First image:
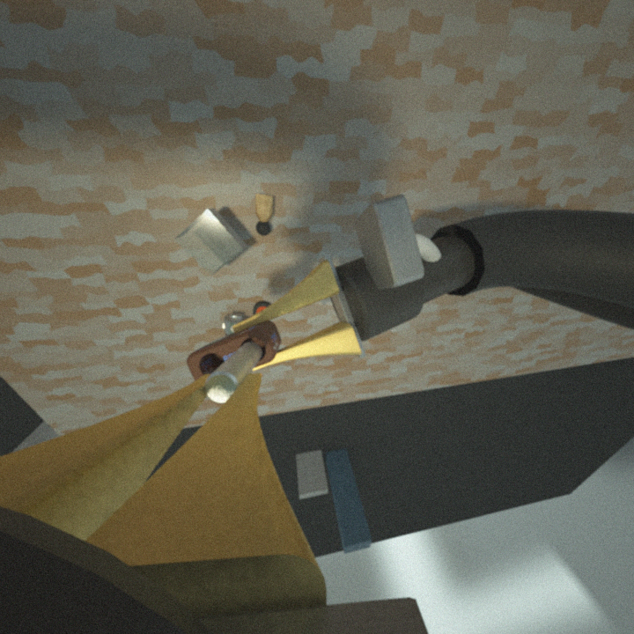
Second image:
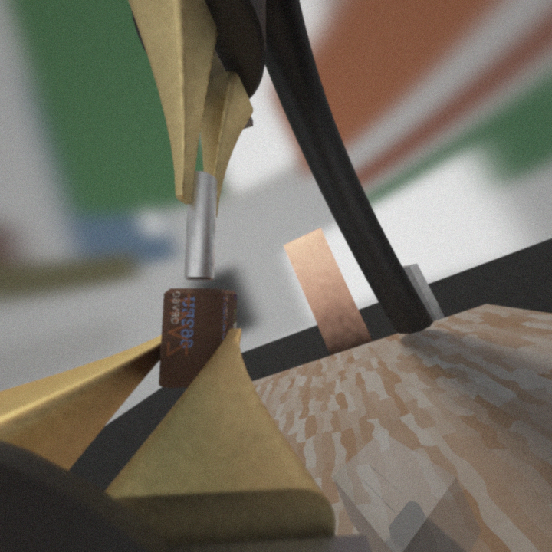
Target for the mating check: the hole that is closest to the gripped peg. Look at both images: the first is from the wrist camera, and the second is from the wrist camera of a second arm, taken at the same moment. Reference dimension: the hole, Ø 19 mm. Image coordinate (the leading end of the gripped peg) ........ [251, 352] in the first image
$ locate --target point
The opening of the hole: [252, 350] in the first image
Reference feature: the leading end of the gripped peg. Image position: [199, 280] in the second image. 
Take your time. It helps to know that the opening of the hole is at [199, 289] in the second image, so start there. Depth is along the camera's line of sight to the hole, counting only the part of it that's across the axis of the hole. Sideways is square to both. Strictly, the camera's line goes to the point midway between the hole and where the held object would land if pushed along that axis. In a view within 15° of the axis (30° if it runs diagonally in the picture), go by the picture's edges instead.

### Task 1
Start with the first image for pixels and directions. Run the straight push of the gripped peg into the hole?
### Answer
Yes. It's lined up and straight, so slide it straight in.
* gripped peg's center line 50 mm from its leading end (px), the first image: [227, 380]
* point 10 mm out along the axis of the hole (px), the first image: [249, 354]
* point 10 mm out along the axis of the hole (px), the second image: [199, 270]
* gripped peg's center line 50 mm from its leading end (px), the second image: [202, 191]
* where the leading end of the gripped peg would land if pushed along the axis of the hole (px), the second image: [199, 289]
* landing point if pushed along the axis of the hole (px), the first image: [252, 350]
